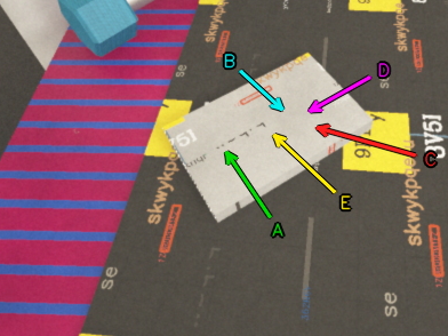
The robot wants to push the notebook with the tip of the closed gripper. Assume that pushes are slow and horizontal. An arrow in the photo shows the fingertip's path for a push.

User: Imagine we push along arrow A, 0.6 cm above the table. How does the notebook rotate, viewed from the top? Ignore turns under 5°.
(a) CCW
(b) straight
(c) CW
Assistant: c
